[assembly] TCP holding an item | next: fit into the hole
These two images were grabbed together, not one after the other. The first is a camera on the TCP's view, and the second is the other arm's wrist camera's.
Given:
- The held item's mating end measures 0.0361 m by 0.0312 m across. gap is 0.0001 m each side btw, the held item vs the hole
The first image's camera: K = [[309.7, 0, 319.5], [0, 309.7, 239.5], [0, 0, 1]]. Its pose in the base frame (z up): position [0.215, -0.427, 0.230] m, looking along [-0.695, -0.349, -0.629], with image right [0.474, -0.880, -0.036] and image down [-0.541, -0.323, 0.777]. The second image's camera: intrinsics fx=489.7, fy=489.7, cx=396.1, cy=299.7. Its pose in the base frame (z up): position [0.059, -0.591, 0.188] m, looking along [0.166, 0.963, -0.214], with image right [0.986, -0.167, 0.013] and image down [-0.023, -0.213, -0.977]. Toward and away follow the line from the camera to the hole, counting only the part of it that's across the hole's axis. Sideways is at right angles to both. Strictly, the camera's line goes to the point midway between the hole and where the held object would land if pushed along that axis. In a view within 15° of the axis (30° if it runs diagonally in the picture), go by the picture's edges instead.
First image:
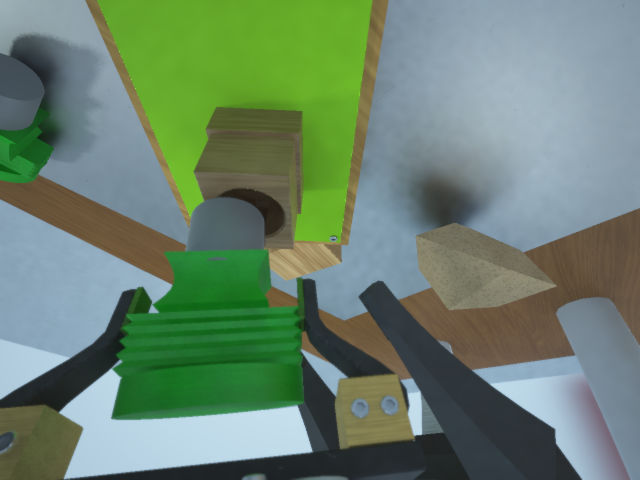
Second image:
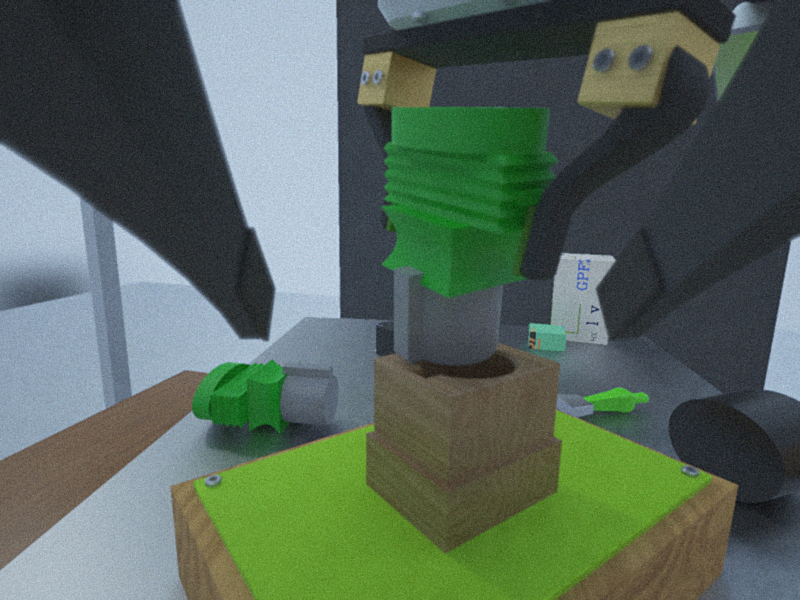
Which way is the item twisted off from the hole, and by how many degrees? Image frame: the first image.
Clockwise, 4°
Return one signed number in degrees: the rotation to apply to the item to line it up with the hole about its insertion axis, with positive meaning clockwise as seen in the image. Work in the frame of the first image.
-4
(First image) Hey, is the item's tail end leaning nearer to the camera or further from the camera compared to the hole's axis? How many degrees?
Further, 3°
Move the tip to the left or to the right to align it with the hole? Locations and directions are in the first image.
Right
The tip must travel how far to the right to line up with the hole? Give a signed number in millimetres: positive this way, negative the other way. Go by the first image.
8.4
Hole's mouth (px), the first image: (249, 216)
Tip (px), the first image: (229, 219)
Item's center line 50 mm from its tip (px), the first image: (219, 330)
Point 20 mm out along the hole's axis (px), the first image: (241, 251)
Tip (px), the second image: (451, 344)
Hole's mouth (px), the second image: (466, 360)
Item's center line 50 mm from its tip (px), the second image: (458, 196)
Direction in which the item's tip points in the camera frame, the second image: [0.00, 0.93, 0.37]
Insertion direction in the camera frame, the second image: [-0.01, 0.98, 0.21]
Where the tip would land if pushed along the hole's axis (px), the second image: (450, 352)
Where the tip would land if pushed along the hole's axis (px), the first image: (230, 214)
